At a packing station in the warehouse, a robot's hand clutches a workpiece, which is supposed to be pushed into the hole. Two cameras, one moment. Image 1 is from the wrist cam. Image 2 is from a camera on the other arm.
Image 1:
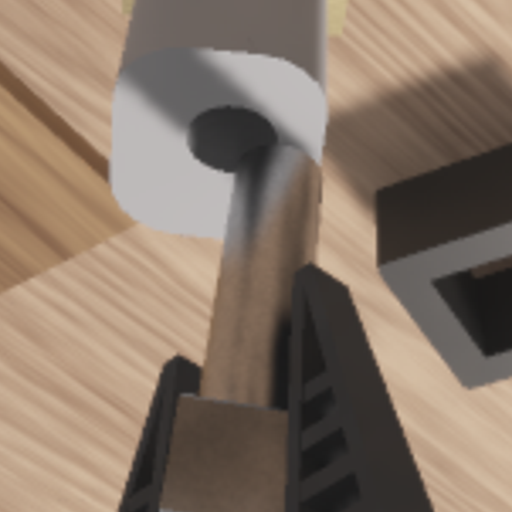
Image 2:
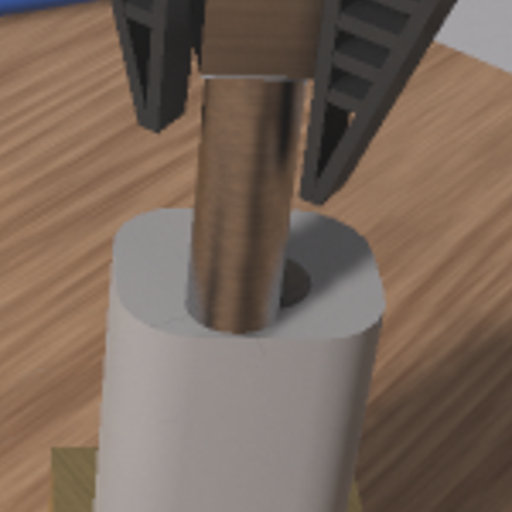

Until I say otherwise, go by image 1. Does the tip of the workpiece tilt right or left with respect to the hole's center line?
right
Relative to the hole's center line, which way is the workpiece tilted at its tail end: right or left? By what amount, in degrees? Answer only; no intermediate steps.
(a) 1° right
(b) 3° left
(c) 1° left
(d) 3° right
b
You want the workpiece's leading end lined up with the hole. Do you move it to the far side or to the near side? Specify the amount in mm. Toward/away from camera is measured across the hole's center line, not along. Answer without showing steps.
near side, 4.5 mm
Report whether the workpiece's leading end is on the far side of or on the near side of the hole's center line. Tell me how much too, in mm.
far side, 4.5 mm
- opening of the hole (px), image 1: (231, 140)
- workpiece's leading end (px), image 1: (279, 176)
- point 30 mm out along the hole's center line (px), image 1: (207, 391)
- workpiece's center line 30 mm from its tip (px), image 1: (247, 432)
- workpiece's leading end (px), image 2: (231, 306)
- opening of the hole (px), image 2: (264, 280)
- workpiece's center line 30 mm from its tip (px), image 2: (257, 61)
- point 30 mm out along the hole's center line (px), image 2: (295, 47)
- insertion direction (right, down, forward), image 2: [-0.07, 0.81, 0.59]
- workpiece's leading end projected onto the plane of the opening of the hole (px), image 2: (231, 311)
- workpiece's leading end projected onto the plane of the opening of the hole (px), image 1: (279, 171)
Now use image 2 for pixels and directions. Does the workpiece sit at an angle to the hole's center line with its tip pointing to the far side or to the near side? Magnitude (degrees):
near side, 3°
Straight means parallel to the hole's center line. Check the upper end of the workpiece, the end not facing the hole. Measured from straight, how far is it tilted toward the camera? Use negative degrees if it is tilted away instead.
-3°
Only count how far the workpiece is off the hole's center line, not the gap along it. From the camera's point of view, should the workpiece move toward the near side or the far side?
Toward the far side.
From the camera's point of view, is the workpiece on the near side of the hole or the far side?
The near side.
